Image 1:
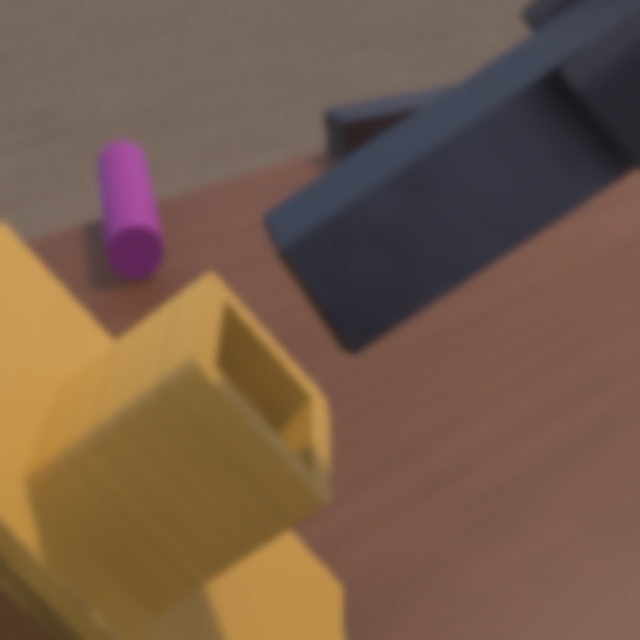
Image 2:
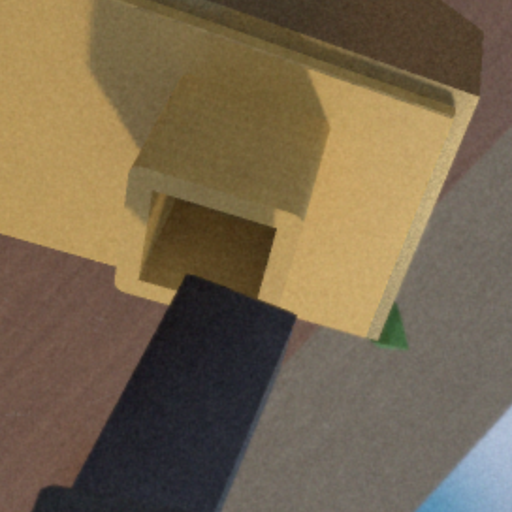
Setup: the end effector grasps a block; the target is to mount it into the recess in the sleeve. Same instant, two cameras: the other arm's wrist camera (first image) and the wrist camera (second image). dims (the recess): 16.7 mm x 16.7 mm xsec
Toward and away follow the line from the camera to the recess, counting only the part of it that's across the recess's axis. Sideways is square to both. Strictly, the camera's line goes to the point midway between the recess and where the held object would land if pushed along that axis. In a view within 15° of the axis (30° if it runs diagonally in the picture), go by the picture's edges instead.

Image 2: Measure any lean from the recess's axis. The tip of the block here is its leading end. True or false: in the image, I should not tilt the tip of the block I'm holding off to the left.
False
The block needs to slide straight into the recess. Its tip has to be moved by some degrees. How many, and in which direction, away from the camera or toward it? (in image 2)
11 degrees, away from the camera.
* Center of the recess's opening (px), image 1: [266, 381]
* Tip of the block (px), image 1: [301, 286]
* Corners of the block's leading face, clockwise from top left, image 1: [263, 225], [322, 311], [342, 351], [277, 257]
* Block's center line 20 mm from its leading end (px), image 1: [452, 186]
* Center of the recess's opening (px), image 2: [205, 255]
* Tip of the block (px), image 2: [237, 320]
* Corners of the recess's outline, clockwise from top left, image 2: [152, 190], [277, 228], [253, 312], [138, 280]
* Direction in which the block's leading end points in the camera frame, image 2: [0.20, -0.77, 0.61]
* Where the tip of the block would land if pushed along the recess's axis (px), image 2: [254, 269]
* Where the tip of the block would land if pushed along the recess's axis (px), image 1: [228, 339]
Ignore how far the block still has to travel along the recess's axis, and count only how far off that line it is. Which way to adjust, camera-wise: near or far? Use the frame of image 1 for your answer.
Far.
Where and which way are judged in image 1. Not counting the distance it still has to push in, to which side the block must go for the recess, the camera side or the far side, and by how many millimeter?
To the far side, 2 mm.
